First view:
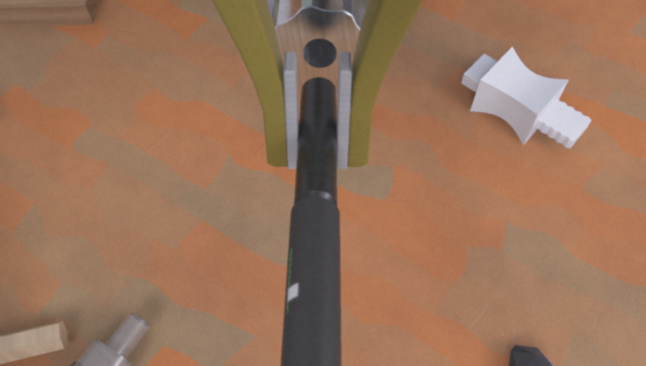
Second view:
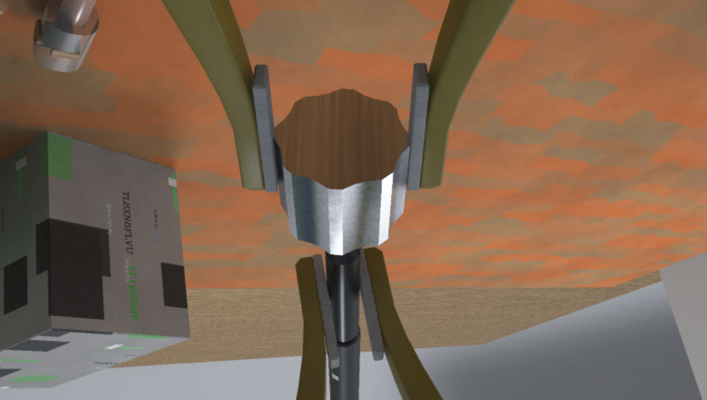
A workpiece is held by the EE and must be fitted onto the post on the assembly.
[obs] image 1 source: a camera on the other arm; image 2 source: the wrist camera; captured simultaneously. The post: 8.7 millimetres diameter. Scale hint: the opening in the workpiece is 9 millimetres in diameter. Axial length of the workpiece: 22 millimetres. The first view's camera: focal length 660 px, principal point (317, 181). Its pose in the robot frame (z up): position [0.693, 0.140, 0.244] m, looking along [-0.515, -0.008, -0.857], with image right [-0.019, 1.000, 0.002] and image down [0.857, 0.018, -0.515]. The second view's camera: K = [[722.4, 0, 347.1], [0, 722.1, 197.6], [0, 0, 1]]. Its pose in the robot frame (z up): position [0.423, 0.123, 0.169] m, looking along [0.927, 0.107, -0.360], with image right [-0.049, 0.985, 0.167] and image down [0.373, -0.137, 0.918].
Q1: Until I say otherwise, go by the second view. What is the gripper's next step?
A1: It's lined up and straight, so slide it straight on.
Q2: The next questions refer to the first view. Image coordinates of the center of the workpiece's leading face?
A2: (319, 53)
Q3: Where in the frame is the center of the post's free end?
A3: (318, 88)
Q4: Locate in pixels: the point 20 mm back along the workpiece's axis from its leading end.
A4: (321, 16)
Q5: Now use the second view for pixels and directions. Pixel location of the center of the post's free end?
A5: (342, 246)
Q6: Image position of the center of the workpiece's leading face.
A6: (342, 204)
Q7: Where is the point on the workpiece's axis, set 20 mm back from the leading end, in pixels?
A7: (341, 144)
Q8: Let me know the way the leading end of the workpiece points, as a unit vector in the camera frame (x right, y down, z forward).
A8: [0.00, 0.62, 0.79]
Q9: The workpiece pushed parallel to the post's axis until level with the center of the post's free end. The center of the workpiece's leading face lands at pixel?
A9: (342, 246)
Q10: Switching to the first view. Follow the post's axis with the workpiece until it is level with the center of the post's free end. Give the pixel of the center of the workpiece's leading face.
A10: (318, 88)
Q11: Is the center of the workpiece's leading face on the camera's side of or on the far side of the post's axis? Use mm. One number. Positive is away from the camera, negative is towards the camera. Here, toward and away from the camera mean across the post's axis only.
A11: 0.1
